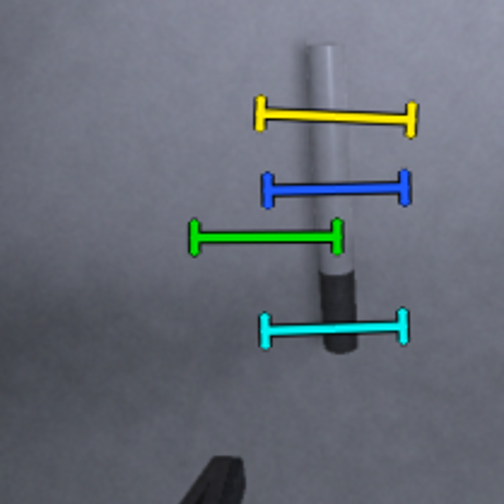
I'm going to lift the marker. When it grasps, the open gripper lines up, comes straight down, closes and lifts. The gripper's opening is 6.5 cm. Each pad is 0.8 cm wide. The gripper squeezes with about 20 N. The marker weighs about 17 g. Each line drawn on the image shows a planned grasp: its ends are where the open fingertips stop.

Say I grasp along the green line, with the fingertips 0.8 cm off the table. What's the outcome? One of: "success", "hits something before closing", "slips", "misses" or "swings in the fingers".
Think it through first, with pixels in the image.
Open fingertips: (194, 237) and (337, 236)
Way in: a finger hits the marker at (337, 250).
Answer: hits something before closing
